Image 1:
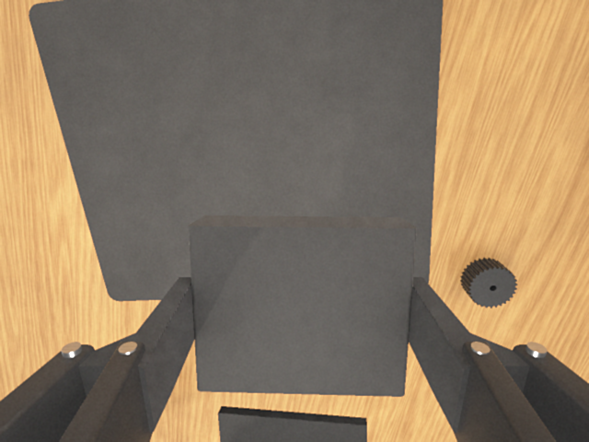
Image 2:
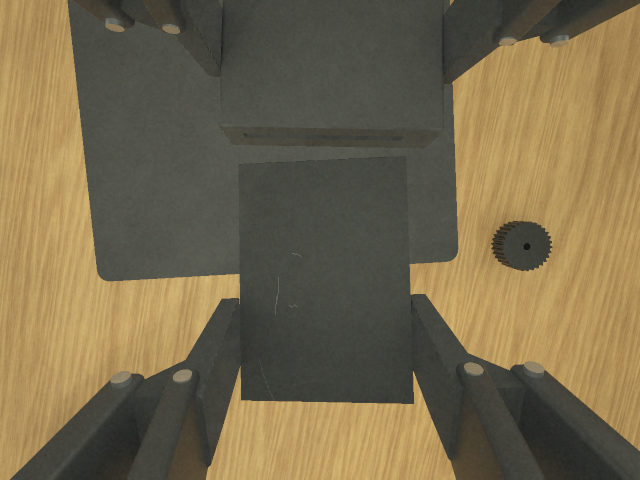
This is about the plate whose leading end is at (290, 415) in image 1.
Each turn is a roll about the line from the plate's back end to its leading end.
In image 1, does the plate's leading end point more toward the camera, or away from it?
Toward
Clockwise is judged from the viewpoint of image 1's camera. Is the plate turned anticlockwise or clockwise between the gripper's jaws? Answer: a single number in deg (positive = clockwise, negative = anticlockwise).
7
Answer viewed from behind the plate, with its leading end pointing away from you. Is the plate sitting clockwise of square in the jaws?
No
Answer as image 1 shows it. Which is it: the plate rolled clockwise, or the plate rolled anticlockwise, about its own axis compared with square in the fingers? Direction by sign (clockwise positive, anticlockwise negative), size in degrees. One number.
7
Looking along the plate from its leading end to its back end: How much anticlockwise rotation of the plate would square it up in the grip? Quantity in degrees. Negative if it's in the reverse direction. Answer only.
7
